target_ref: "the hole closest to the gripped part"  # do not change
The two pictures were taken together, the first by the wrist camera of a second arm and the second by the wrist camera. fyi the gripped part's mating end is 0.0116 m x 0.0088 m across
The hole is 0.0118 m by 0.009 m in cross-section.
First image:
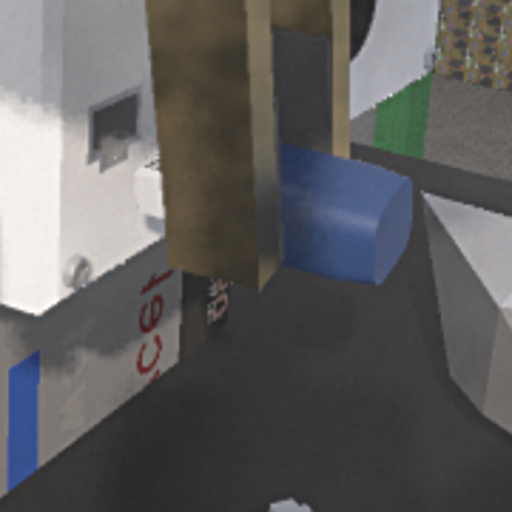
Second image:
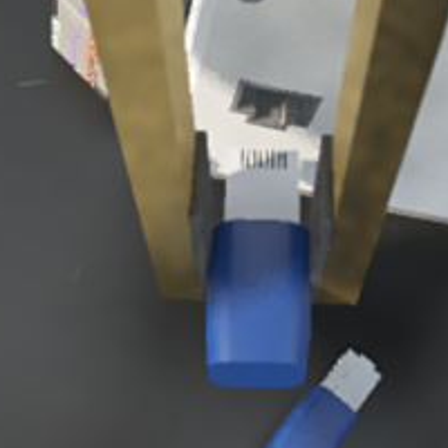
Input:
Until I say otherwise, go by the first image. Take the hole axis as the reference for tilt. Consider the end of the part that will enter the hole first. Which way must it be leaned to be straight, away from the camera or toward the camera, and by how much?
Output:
Away from the camera, 2.1°
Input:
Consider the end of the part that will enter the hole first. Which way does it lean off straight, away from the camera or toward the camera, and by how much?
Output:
Toward the camera, 2.1°
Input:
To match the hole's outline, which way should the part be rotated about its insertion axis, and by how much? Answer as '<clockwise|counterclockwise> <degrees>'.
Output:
clockwise 13.4
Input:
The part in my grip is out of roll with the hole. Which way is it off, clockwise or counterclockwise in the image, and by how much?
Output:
Counterclockwise, by 13.4°.
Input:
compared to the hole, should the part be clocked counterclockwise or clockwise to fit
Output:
clockwise
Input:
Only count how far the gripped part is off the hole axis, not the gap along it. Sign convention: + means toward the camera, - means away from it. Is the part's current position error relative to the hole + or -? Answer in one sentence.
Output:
The error is -.
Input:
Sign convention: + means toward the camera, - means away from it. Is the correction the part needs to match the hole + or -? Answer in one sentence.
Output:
The correction is +.
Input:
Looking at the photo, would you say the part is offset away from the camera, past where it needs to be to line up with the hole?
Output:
Yes
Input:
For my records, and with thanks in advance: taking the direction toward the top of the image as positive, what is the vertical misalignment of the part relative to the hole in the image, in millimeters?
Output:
-5.3 mm
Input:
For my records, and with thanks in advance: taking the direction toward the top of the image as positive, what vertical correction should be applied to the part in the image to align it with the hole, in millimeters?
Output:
+5.3 mm
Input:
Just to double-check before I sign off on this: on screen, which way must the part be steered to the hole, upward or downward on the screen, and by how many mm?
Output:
Upward, 5.3 mm
